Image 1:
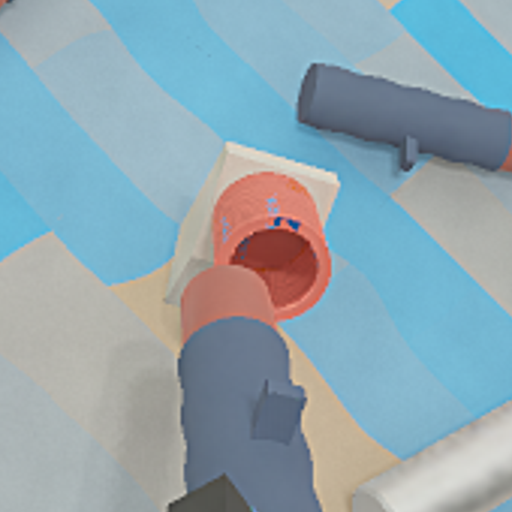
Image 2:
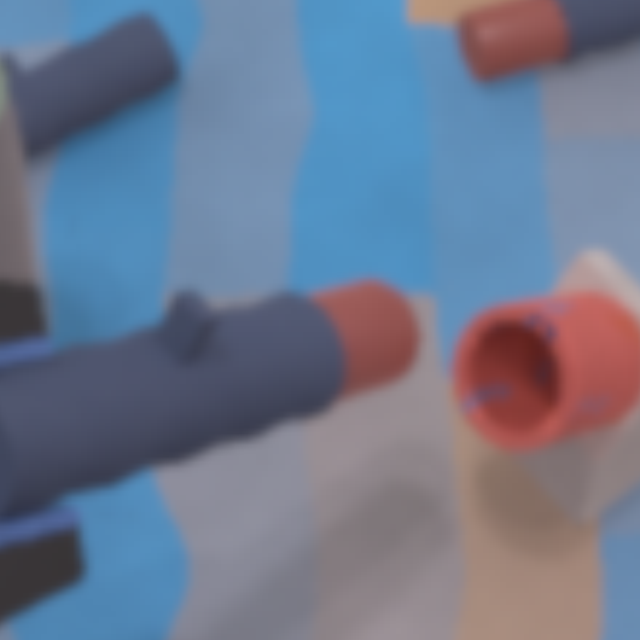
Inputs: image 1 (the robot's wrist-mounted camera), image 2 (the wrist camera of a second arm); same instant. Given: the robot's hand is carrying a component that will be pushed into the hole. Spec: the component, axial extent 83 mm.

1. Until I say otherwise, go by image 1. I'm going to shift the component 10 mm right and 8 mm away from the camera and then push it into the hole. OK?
No. Tilt the component's back end 3° toward the camera, pivoting on its tip. Then make that move, and push it straight in.
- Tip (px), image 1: (225,301)
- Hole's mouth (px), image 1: (273,270)
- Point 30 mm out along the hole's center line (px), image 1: (285,341)
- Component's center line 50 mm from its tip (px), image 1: (249,477)
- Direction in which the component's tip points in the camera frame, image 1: [-0.16, -0.40, 0.90]
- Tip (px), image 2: (378,331)
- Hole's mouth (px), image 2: (512,378)
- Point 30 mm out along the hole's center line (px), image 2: (404,403)
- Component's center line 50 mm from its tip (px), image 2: (156,396)
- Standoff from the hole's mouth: 26 mm
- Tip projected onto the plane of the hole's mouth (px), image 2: (471,315)
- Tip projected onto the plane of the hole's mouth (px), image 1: (220,243)

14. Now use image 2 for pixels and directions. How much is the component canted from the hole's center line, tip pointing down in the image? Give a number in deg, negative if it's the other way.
-4

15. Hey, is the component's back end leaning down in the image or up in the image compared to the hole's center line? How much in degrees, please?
Down, 4°
